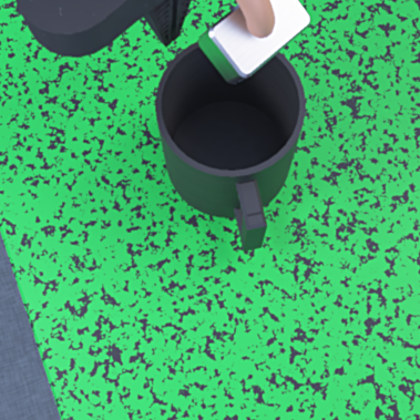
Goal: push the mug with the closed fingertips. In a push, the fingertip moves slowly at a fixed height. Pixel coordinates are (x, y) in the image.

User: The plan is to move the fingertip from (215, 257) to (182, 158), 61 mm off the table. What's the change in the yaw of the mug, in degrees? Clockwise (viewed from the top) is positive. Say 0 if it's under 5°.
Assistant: 29
